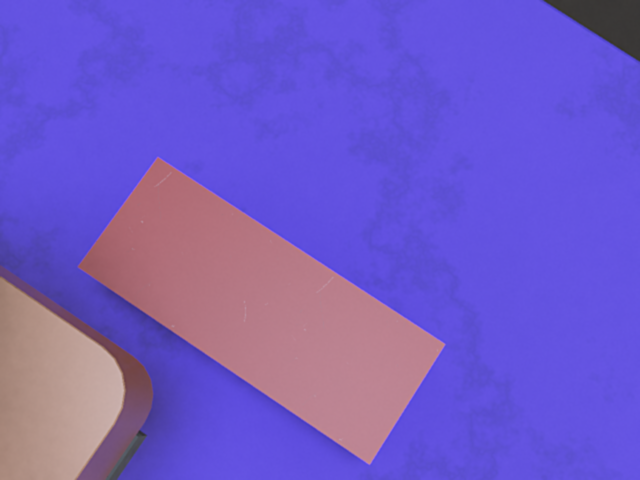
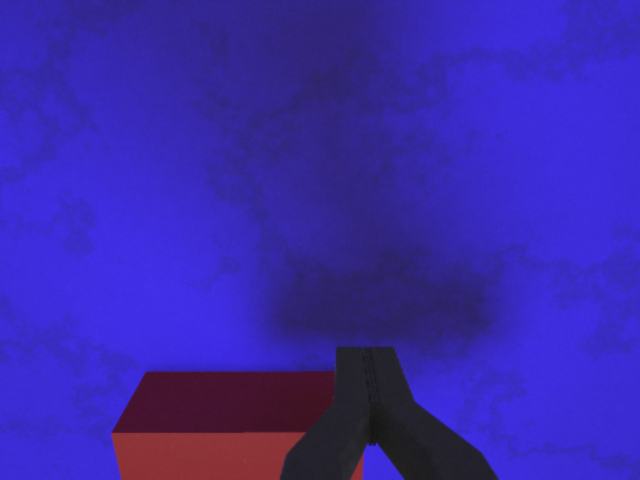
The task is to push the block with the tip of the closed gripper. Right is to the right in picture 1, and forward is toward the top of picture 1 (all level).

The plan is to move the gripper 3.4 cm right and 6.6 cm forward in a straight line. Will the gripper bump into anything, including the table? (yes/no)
yes
